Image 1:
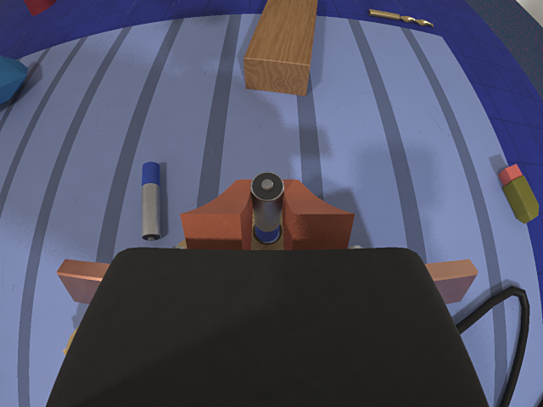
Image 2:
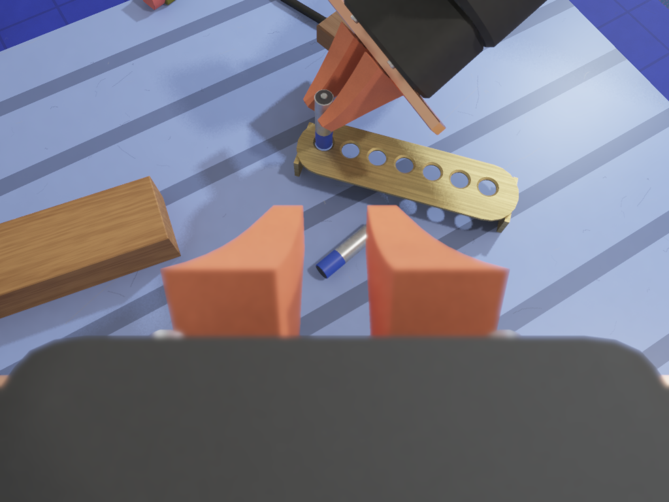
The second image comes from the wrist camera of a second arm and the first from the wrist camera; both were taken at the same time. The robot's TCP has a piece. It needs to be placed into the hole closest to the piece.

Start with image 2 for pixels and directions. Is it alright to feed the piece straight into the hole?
Yes. It's lined up and straight, so slide it straight in.
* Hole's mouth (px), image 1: [267, 230]
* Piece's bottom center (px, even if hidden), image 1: [267, 230]
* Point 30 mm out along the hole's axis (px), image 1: [267, 204]
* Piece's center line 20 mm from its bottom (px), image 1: [267, 214]
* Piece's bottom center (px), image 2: [323, 142]
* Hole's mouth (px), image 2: [323, 142]
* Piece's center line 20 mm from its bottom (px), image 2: [324, 123]
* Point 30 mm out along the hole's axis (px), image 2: [323, 112]
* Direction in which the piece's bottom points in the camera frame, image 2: [-0.02, 0.37, 0.93]
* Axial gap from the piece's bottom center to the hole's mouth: 0.2 mm
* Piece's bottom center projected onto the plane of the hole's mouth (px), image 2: [323, 142]
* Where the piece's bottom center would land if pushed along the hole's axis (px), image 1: [267, 230]
